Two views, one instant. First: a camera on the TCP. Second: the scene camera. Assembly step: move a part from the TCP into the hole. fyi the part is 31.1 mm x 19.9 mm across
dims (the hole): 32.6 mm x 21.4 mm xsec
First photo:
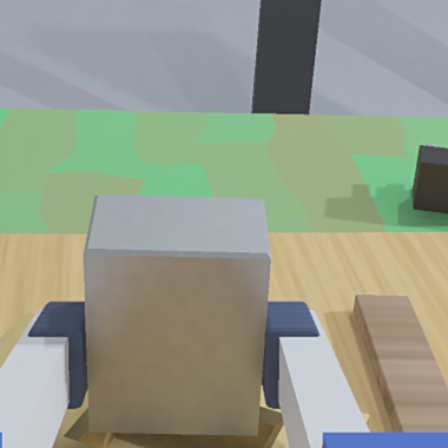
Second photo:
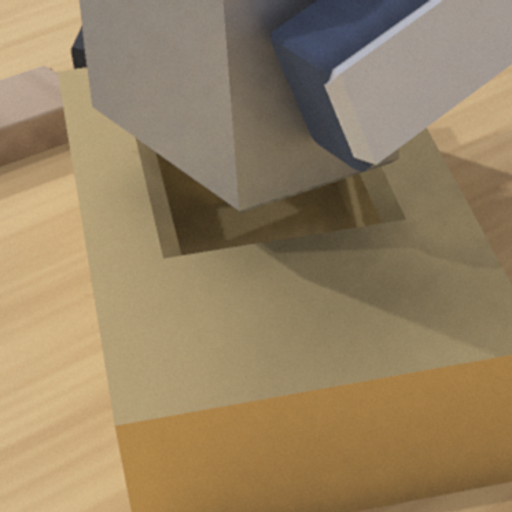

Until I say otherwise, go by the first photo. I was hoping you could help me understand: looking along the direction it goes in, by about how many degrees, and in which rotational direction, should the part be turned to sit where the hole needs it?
23° clockwise

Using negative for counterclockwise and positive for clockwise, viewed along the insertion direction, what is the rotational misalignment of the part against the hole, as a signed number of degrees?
-23°

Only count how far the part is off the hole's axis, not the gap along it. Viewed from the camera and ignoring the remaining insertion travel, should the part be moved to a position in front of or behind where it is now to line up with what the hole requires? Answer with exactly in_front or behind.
in_front

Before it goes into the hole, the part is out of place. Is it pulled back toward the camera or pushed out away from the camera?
Pushed out

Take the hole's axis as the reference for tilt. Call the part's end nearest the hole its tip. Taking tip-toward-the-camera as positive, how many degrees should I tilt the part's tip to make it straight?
3 degrees

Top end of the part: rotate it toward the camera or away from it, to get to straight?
Away

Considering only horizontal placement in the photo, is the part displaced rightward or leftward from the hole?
It's displaced leftward.
